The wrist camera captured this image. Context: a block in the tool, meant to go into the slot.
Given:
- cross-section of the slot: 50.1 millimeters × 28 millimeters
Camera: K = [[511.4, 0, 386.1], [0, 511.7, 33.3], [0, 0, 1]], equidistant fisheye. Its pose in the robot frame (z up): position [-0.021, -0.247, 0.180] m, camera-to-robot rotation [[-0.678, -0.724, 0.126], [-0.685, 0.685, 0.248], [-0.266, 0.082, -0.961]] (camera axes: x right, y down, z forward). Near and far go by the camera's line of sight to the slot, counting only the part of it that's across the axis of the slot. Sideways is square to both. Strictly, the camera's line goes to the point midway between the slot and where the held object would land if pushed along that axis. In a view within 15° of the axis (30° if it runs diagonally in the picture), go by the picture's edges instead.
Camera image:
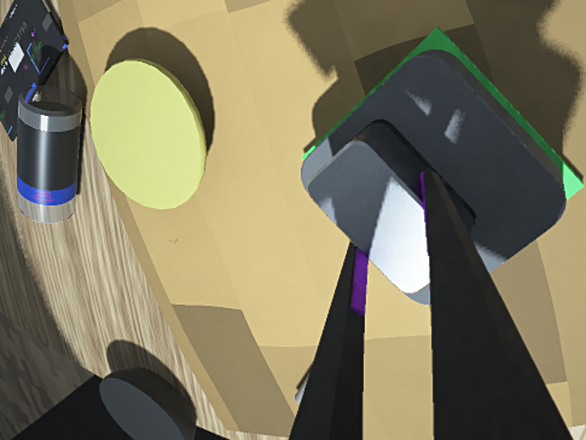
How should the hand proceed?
It's lined up and straight, so slide it straight in.
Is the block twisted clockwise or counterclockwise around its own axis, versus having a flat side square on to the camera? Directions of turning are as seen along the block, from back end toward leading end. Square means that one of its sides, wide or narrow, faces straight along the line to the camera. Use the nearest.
Clockwise
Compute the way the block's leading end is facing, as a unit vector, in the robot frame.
[0.00, 0.00, -1.00]
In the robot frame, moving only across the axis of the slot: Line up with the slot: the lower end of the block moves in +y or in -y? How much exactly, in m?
0.0000 m
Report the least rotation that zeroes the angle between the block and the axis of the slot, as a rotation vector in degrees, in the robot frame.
[0, 0, 0]
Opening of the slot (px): (403, 191)
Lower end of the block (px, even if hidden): (401, 194)
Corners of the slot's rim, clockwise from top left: (327, 162), (381, 112), (483, 219), (423, 263)
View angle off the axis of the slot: 26 degrees
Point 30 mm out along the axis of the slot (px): (378, 229)
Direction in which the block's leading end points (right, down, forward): [0.27, -0.08, 0.96]
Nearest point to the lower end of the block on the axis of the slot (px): (401, 194)
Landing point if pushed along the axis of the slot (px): (403, 191)
